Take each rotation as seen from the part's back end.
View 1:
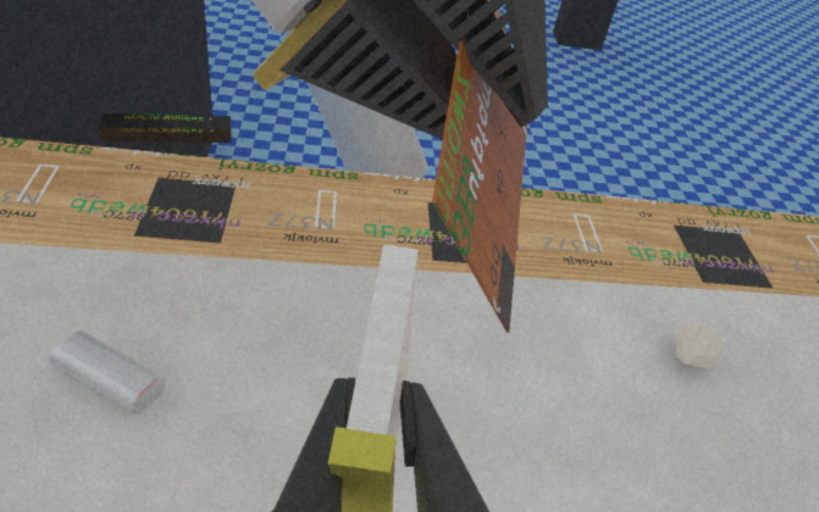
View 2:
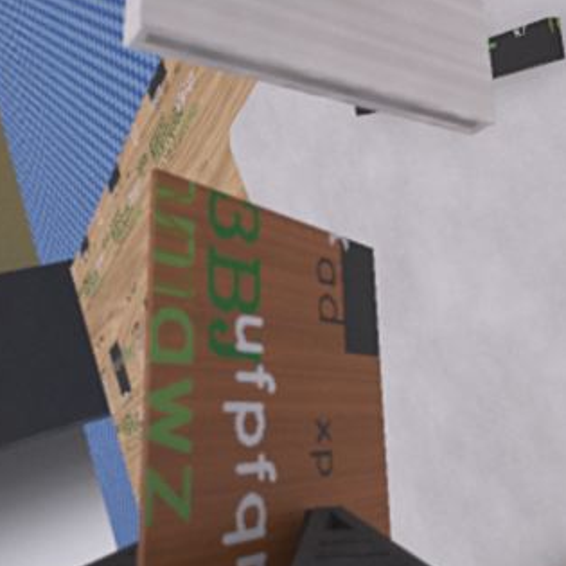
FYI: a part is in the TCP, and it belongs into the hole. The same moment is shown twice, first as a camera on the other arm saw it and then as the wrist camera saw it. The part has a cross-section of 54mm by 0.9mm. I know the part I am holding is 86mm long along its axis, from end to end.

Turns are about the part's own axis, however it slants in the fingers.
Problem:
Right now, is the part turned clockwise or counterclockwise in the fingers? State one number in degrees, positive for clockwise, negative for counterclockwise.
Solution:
-26
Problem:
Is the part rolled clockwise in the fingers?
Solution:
No
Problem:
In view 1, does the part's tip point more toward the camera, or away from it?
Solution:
Toward
